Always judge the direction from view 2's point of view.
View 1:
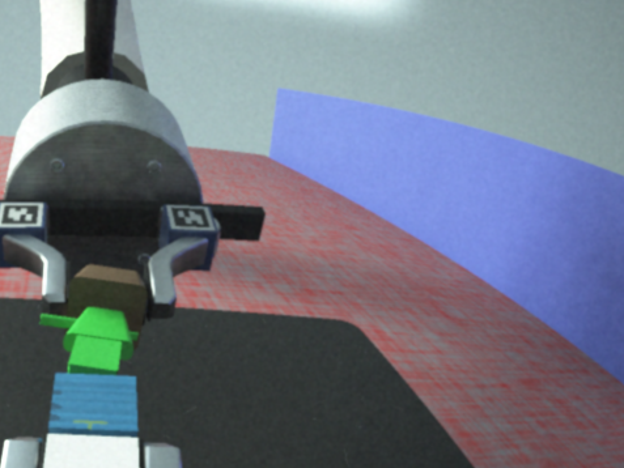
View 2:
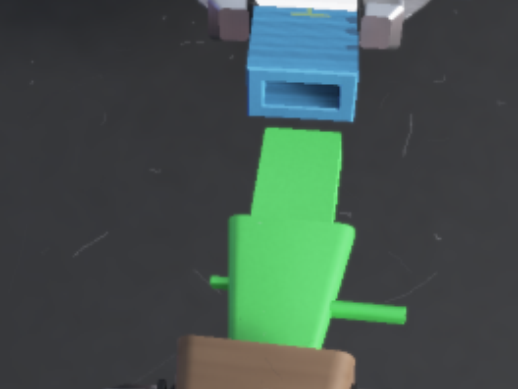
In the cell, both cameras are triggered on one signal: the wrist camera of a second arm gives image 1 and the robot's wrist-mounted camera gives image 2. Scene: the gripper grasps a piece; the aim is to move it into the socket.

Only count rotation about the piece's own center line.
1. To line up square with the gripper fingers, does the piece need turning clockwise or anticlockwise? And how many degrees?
6° clockwise

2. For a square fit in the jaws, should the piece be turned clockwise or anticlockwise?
clockwise

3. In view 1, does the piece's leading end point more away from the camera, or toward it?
toward
